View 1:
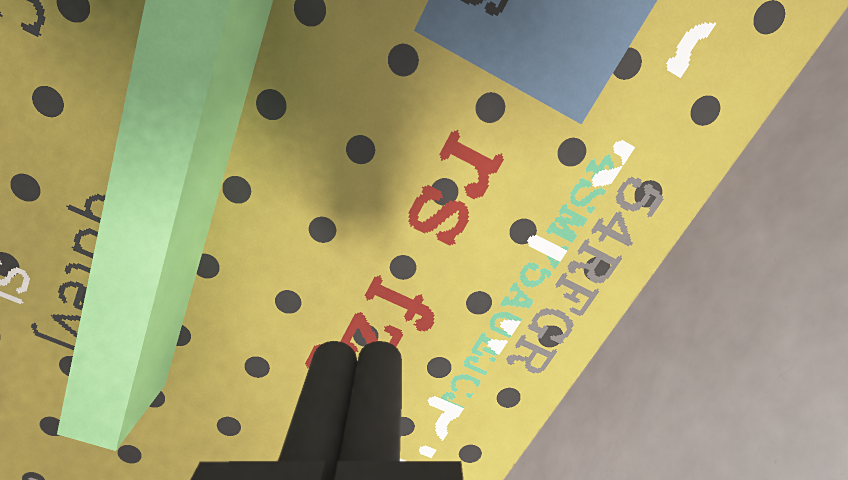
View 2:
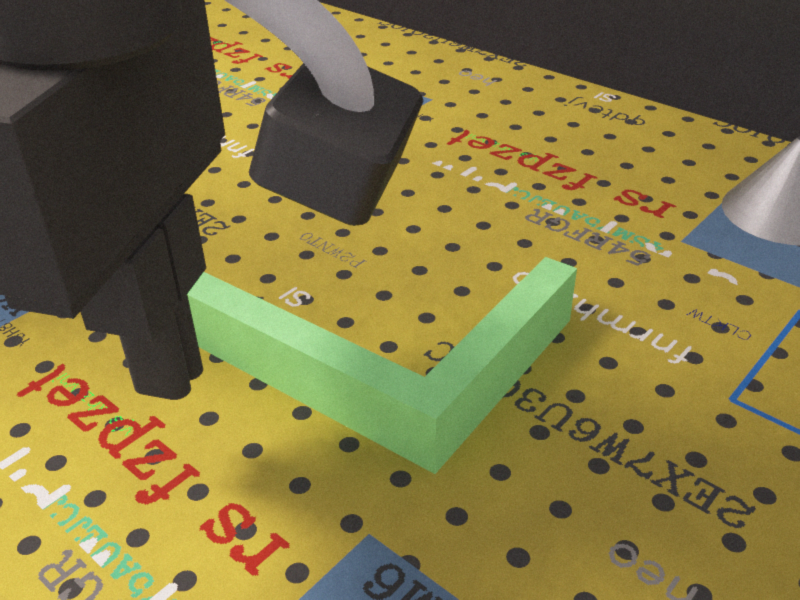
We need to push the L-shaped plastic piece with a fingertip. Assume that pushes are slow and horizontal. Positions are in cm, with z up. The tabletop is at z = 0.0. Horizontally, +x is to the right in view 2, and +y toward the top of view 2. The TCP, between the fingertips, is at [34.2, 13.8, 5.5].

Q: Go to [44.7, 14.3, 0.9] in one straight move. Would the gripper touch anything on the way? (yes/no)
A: yes
